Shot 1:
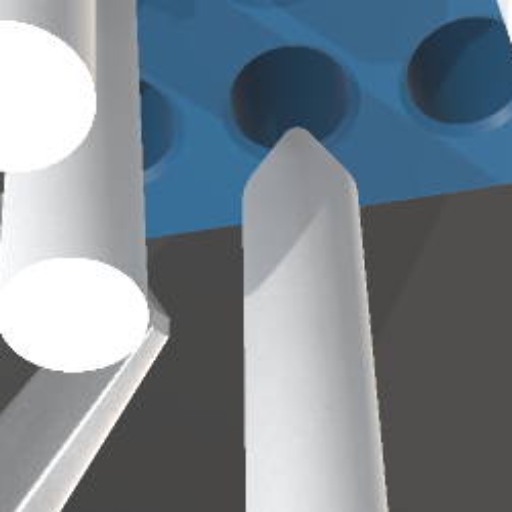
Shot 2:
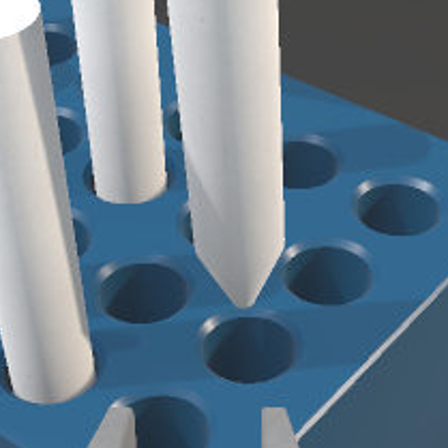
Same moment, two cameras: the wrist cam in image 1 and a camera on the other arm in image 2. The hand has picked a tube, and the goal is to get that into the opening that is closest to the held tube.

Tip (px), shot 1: x=297, y=138
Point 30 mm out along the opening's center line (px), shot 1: x=315, y=261
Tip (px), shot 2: x=243, y=300

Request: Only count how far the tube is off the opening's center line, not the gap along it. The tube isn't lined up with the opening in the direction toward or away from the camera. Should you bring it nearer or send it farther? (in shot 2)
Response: Nearer

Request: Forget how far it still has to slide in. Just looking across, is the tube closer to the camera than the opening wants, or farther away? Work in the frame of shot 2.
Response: farther away
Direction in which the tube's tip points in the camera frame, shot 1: [-0.01, -0.75, 0.66]

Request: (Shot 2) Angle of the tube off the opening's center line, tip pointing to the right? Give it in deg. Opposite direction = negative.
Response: +3
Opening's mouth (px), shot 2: x=248, y=344
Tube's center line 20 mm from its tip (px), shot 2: x=236, y=197
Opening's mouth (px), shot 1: x=290, y=105

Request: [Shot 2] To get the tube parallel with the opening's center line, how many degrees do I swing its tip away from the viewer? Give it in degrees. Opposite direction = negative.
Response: -3

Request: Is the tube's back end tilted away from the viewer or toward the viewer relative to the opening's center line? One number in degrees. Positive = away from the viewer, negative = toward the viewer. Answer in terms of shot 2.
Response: -3
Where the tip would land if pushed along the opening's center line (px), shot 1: x=290, y=97
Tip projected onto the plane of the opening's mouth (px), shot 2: x=243, y=341
